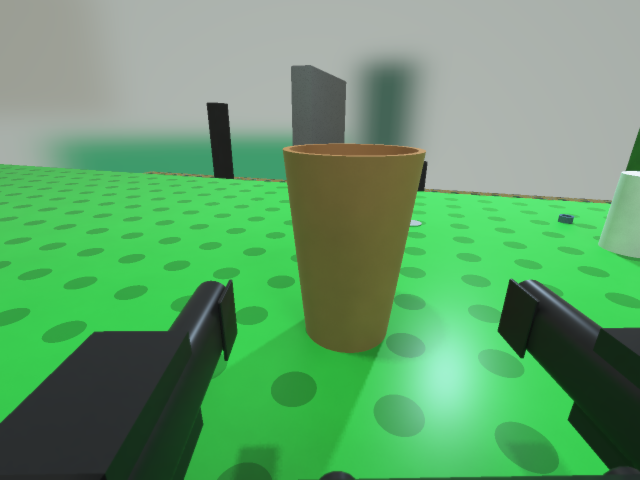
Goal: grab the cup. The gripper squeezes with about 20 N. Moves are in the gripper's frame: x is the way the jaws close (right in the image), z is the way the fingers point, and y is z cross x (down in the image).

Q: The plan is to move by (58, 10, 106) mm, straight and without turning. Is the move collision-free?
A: No.
